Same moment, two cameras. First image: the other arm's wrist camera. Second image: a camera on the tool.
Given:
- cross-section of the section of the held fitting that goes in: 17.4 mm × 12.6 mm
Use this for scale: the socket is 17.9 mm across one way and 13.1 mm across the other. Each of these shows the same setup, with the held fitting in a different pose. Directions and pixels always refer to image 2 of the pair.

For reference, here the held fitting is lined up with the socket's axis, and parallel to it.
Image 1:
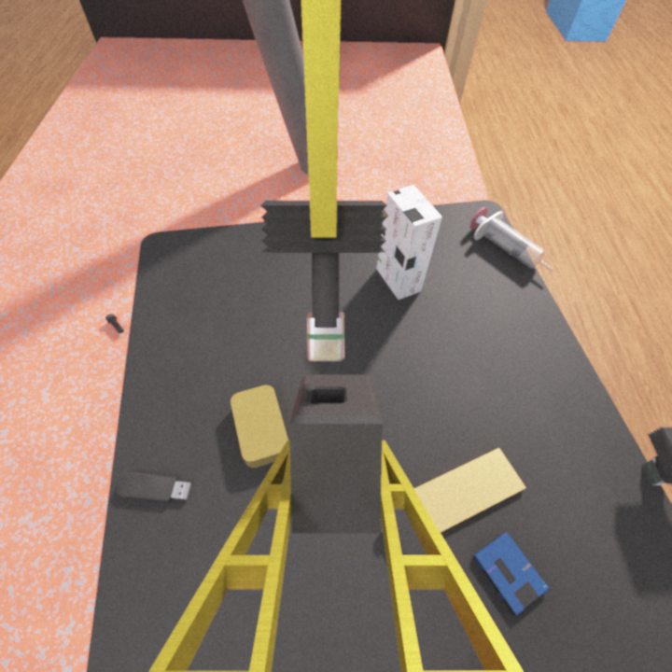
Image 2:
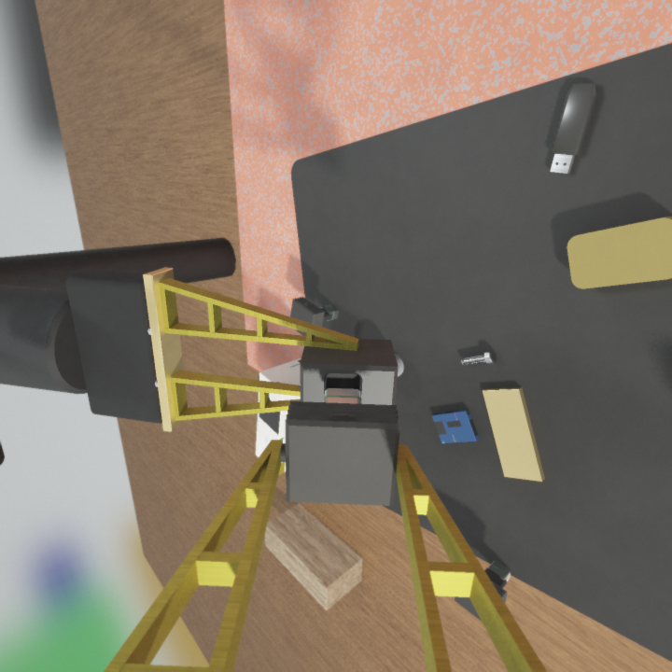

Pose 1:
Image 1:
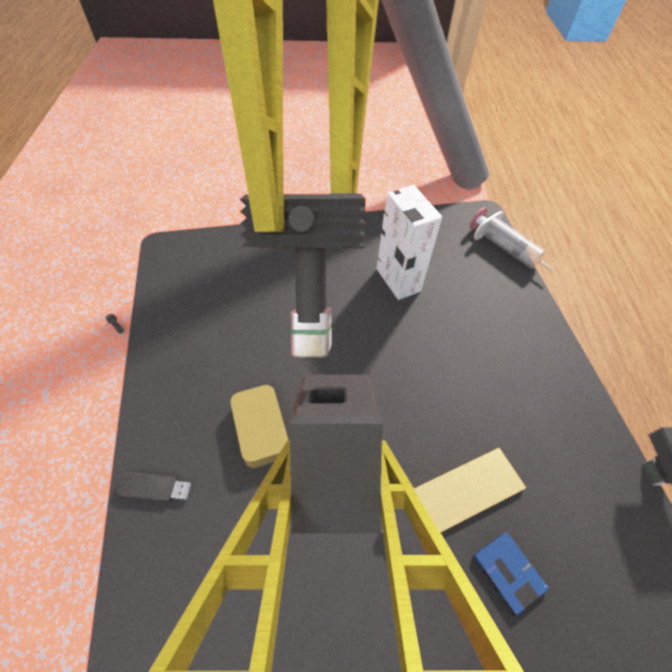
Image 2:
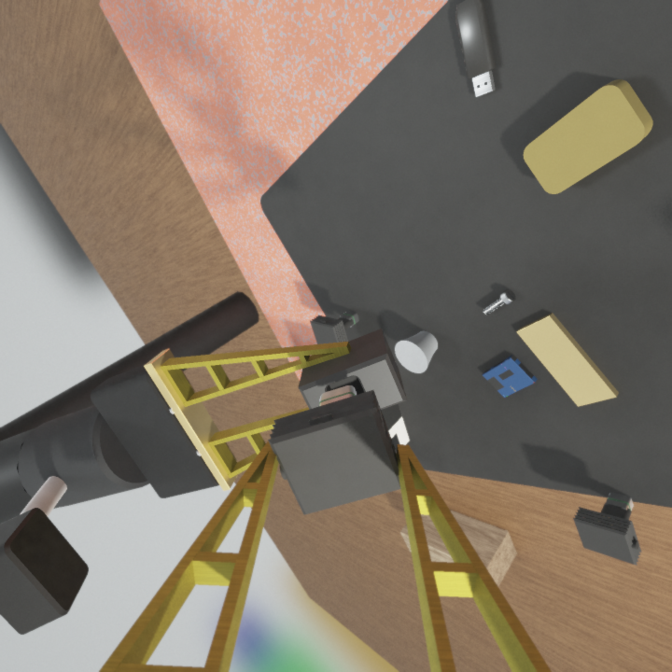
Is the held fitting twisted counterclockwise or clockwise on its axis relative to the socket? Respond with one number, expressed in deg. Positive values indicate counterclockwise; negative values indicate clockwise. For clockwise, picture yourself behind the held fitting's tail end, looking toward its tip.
-3.7

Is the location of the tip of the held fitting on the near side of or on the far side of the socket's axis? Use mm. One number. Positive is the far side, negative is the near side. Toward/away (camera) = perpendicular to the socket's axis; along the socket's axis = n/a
-4.3

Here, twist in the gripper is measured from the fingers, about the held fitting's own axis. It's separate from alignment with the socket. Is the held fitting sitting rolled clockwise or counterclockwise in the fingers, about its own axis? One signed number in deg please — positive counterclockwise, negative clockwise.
21.4

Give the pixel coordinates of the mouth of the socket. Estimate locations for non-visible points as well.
(345, 391)

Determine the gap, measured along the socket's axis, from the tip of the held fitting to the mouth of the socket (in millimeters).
16.2

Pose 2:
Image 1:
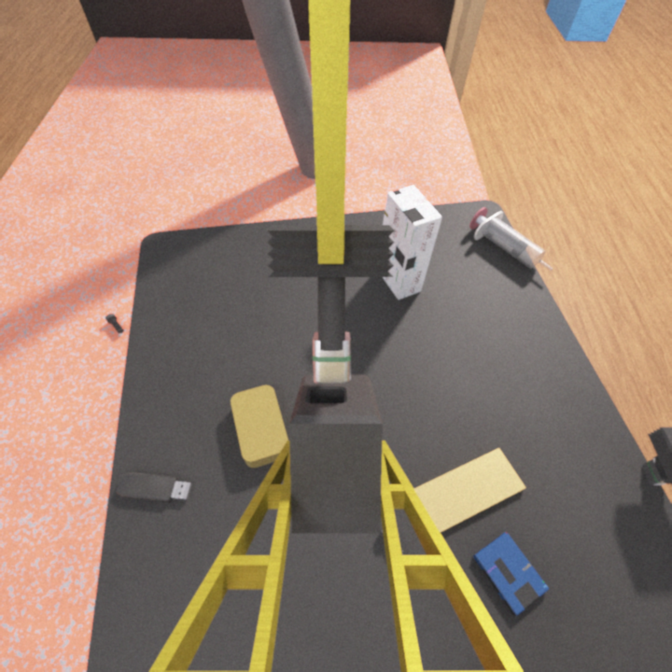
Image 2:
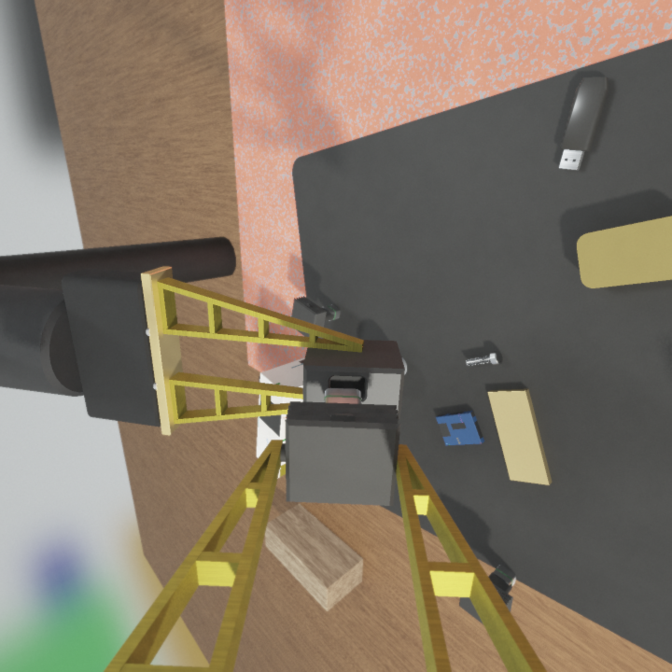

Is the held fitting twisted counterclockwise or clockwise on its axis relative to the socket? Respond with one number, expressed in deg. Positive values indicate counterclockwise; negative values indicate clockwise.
0.0

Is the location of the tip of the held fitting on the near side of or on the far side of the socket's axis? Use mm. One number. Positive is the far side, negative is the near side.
2.0

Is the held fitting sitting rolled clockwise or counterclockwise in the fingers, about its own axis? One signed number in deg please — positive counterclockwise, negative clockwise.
0.0

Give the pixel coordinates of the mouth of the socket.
(347, 388)

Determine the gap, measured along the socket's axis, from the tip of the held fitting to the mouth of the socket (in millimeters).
7.4

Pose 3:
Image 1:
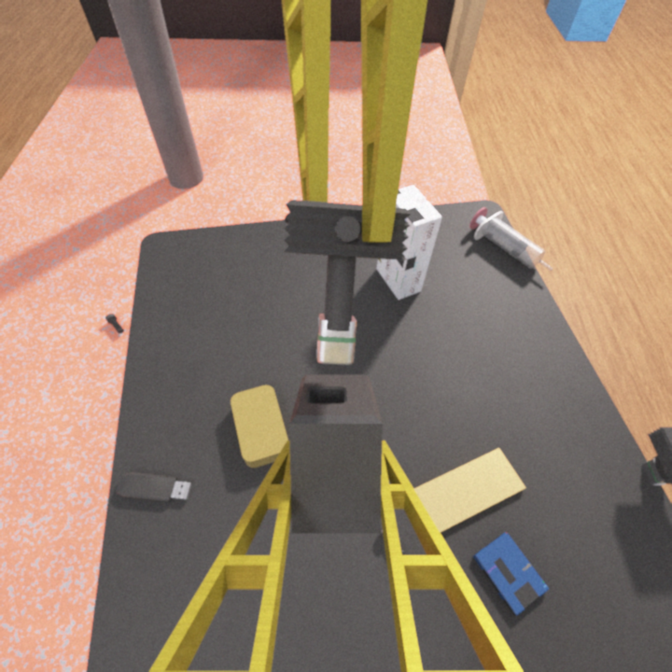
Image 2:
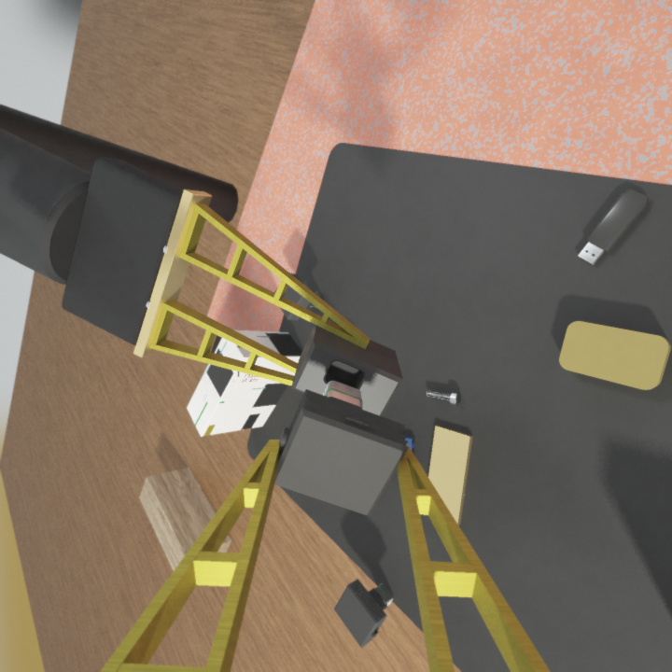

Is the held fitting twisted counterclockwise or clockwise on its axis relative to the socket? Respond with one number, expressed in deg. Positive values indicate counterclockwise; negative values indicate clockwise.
2.8

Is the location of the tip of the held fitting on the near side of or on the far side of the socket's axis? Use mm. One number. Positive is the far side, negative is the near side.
2.7

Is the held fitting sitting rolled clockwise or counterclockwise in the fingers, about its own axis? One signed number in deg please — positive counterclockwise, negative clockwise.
-20.0

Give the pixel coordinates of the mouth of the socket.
(344, 377)

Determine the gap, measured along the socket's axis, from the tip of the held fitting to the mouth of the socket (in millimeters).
13.5

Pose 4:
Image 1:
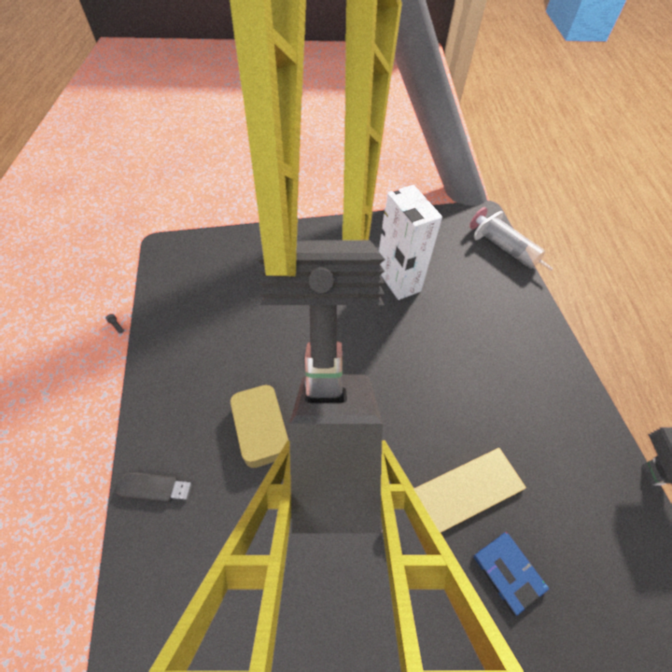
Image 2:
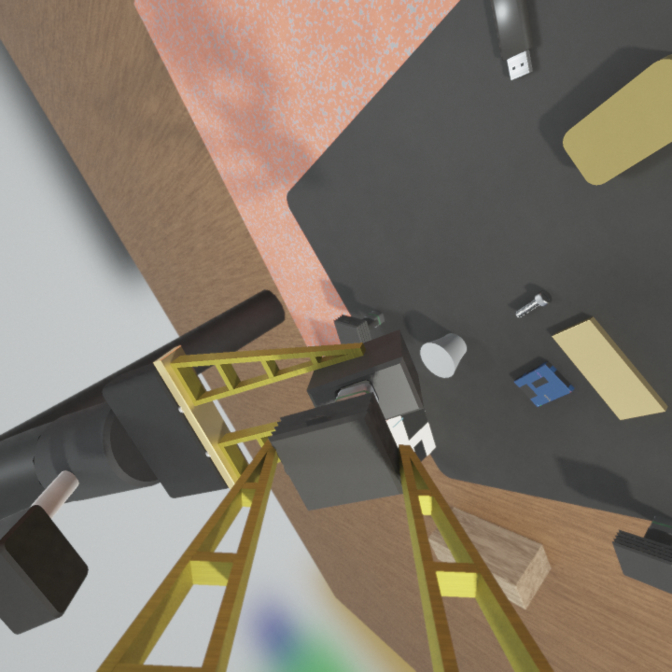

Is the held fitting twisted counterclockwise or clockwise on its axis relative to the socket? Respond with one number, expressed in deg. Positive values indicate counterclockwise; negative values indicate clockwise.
0.1

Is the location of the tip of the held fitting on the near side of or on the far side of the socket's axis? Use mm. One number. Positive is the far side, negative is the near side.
-1.4

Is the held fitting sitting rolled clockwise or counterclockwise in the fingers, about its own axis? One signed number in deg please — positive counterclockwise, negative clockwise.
25.9

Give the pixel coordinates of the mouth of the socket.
(356, 397)

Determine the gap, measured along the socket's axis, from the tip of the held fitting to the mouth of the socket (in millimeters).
2.2
